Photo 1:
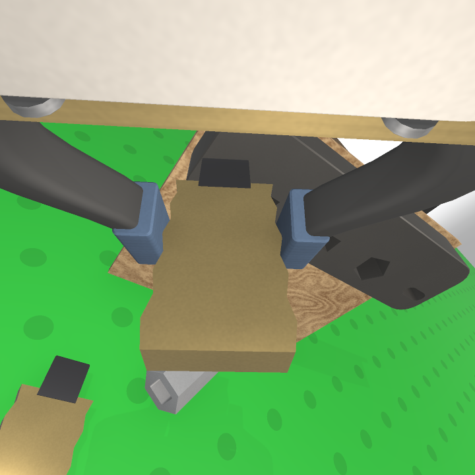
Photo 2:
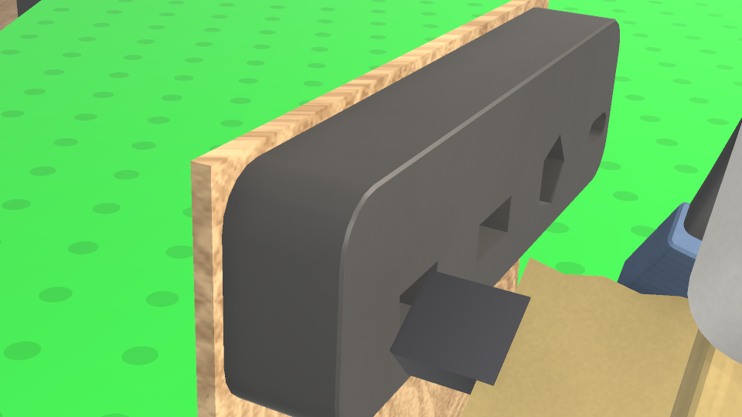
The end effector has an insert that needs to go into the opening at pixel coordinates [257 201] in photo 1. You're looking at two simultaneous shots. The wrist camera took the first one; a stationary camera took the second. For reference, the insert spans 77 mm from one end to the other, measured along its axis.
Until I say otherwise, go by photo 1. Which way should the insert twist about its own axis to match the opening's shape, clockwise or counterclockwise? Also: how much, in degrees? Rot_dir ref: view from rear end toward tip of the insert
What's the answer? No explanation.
clockwise, 32.0°

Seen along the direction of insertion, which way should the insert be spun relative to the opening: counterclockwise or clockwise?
It should be spun clockwise.

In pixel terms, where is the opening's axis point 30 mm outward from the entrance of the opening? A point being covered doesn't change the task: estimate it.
(261, 245)

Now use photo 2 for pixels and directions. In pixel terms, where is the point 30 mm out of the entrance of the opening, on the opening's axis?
(556, 342)

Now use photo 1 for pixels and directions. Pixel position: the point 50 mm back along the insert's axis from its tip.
(221, 264)

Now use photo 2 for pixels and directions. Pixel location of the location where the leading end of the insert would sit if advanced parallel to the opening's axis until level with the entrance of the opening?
(363, 310)

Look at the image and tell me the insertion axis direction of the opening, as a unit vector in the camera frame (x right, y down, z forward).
[-0.88, -0.22, 0.41]

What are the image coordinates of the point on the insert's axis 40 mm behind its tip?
(633, 390)

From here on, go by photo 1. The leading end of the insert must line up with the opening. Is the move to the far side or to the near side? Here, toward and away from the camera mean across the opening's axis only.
far side

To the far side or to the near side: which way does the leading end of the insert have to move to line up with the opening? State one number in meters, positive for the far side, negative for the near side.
0.0230

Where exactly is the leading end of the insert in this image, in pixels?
(225, 170)

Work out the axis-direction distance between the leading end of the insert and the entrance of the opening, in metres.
0.0103 m

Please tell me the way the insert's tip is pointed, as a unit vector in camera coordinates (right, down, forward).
[-0.01, -0.68, 0.73]

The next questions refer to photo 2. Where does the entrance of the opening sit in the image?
(417, 302)

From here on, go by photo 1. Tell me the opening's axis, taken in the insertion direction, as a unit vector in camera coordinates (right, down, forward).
[-0.01, -0.68, 0.73]

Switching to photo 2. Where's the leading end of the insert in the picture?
(414, 325)

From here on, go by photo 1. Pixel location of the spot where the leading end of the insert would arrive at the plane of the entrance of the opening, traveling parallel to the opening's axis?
(225, 158)

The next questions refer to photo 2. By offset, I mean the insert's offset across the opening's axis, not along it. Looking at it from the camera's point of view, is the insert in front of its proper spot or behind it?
front

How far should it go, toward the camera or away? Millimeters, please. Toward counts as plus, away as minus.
-26.2 mm
